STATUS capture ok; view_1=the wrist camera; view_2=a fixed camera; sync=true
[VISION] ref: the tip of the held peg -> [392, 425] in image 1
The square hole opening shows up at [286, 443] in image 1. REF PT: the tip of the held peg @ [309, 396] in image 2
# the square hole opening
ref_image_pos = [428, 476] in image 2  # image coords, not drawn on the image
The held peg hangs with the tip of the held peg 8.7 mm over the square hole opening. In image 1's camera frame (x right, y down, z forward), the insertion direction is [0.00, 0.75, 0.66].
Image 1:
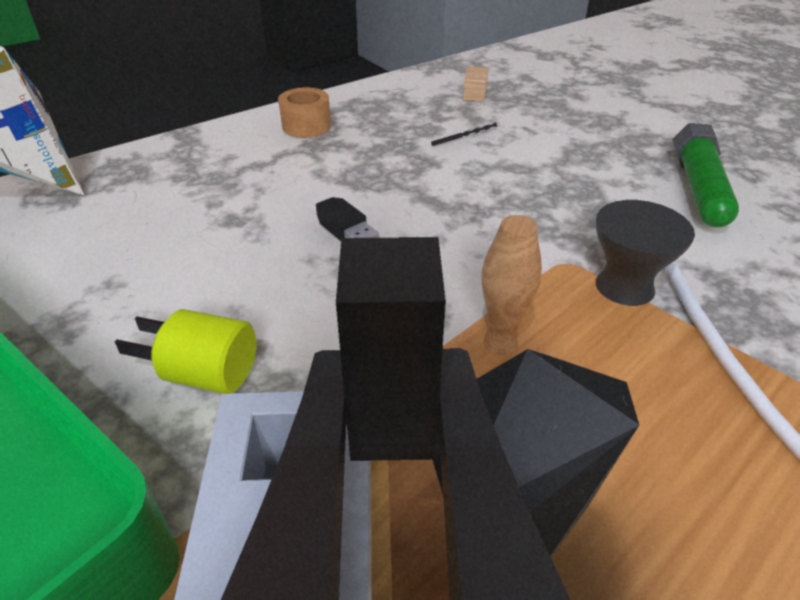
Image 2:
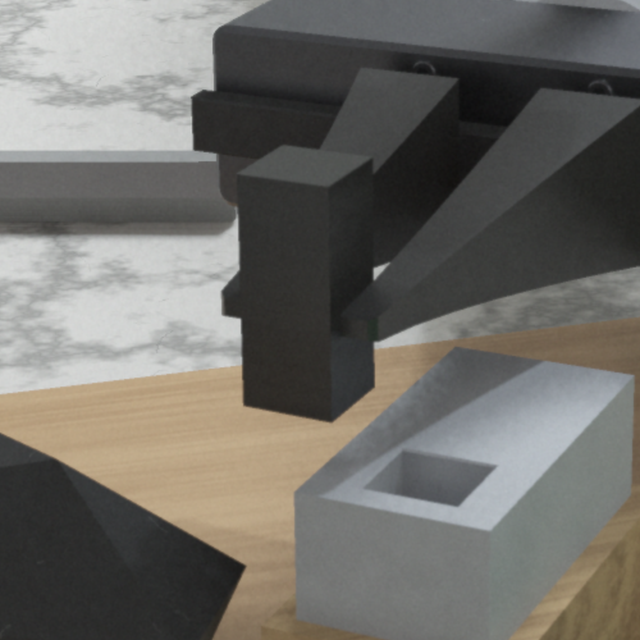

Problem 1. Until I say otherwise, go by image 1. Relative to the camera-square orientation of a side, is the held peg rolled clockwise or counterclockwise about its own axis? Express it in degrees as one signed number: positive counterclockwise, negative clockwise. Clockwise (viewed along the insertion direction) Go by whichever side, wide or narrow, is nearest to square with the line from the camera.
0.0

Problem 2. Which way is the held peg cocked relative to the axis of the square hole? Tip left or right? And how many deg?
0.0°

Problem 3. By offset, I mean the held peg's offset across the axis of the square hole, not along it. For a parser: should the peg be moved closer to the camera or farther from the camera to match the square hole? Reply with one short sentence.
It should be moved farther from the camera.
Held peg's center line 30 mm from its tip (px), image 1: [390, 311]
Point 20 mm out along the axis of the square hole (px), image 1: [273, 379]
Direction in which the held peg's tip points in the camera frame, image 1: [0.00, 0.75, 0.66]
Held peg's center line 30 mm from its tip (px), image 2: [306, 220]
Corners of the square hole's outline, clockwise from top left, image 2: [361, 487], [402, 448], [496, 465], [457, 506]
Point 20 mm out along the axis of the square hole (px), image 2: [428, 358]
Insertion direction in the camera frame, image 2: [0.05, 0.94, 0.34]
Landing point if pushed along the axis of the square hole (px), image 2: [310, 446]
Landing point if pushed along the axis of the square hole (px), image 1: [392, 451]
